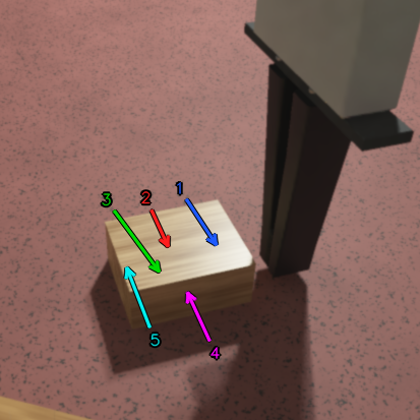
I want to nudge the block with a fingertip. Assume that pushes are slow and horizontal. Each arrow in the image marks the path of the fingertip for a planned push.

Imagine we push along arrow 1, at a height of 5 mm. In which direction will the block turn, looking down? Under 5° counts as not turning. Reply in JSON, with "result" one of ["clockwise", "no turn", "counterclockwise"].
{"result": "clockwise"}
